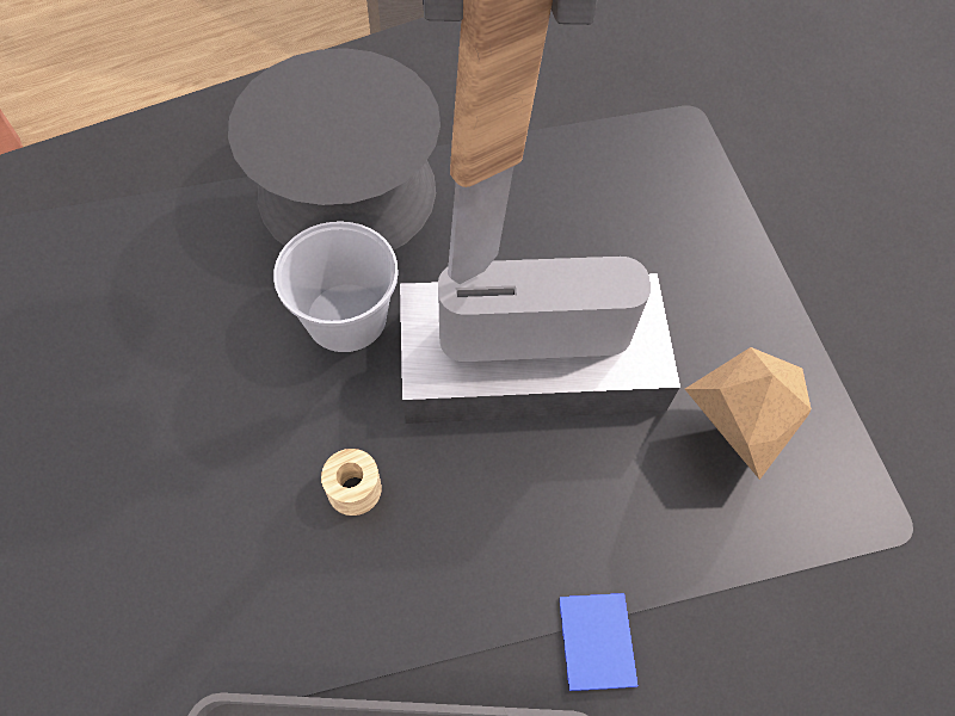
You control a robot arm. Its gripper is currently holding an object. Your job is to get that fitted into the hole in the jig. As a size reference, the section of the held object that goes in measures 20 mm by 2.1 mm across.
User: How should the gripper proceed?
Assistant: Tilt the object's rear end 3 degrees left, pivoting on its lower end. Turn it 30 degrees clockwise, as seen from its rear end. Shift the object 5 mm right and 4 mm toward the camera. Then guide it straight in.
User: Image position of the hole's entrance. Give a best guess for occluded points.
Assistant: [485, 291]
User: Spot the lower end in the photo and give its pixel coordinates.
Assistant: [471, 277]
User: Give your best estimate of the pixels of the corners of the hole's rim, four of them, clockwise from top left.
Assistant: [456, 289], [514, 287], [514, 294], [457, 296]
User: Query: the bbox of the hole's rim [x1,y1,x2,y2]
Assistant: [456, 287, 514, 296]
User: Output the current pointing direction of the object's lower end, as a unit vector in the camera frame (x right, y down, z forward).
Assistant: [-0.08, 0.46, 0.88]
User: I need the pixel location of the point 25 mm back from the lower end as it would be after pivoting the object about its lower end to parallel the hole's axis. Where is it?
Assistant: [472, 234]
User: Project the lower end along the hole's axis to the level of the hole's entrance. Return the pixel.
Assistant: [471, 282]
